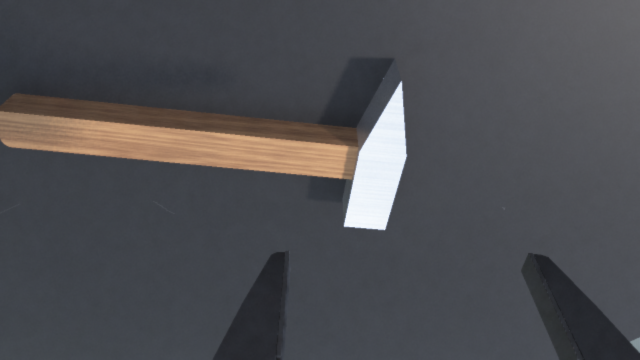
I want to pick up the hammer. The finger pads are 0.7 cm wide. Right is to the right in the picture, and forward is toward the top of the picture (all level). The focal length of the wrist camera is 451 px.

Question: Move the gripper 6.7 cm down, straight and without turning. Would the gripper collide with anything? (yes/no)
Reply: no

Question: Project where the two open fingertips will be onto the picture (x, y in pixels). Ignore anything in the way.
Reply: (300, 123) and (462, 124)

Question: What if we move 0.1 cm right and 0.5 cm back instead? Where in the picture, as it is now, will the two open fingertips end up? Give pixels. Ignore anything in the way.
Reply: (296, 271) and (524, 273)

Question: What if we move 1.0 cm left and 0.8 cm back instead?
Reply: (253, 278) and (478, 280)

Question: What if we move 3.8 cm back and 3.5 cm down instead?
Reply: (299, 256) and (462, 258)

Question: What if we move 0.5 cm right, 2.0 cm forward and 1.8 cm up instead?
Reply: (306, 264) and (609, 267)

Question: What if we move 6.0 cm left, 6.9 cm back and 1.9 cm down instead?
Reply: (145, 339) and (302, 341)

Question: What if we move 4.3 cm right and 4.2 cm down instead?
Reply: (425, 162) and (609, 164)
